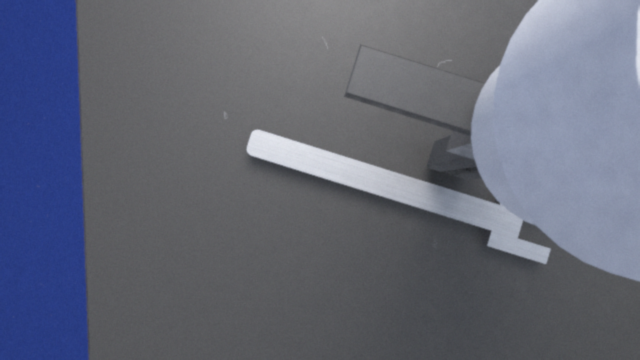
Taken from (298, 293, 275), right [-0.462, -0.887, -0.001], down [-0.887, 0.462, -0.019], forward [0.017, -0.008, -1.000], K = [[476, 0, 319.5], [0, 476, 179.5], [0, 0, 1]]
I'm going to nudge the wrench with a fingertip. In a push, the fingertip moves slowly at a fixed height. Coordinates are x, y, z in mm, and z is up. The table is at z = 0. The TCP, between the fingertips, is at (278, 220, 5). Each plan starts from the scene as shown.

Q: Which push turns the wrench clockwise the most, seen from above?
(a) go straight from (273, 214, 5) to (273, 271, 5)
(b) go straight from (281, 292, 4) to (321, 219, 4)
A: (b)

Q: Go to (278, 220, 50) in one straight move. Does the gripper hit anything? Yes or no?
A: No

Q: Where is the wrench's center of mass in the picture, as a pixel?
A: (414, 192)

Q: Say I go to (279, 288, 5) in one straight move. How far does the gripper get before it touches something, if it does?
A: About 13 mm

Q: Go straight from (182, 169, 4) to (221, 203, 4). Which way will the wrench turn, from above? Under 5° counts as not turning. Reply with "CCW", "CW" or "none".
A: none

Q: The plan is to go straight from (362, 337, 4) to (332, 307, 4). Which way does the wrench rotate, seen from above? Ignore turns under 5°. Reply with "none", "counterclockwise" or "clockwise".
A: none
